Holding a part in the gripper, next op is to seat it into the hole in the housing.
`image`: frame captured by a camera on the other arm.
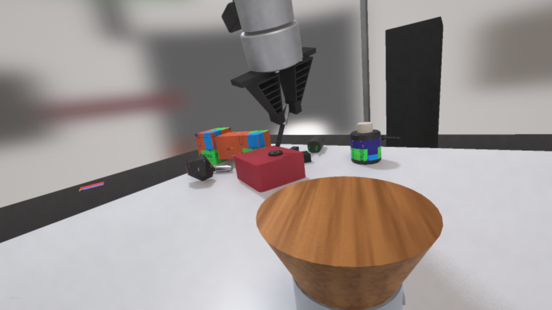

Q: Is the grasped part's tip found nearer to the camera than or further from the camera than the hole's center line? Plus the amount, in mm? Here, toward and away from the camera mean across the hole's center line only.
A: Unclear from this view: probably between 2 mm nearer and 21 mm further. A closer look or another angle would help.
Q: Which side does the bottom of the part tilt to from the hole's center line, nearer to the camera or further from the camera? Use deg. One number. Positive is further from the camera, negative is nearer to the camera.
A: -8.2
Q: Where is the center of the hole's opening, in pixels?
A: [275, 152]
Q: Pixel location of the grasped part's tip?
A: [277, 146]
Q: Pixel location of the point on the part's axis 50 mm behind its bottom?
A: [286, 108]
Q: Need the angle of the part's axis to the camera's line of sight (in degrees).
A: 86.4°
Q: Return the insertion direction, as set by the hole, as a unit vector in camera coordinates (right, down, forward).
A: [0.12, 0.96, 0.24]
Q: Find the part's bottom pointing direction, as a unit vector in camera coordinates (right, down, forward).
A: [-0.23, 0.97, 0.09]
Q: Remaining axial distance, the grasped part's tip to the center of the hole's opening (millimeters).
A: 5 mm
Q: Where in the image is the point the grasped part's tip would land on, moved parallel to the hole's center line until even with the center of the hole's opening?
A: [277, 150]
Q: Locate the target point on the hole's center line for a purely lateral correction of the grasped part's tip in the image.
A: [274, 148]
